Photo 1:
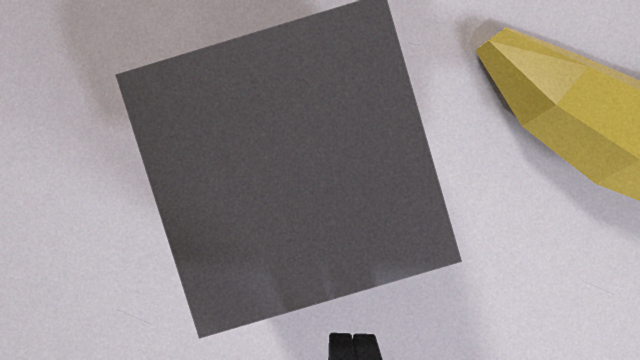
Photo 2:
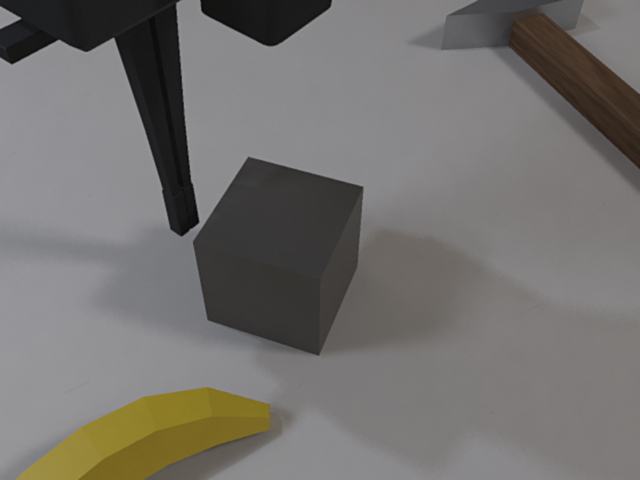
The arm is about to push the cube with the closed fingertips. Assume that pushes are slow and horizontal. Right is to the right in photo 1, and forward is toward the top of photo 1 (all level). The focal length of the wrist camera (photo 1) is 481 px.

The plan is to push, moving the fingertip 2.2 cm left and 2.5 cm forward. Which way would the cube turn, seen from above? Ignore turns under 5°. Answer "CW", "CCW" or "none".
CW

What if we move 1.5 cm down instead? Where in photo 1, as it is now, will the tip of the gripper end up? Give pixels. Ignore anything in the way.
(349, 327)
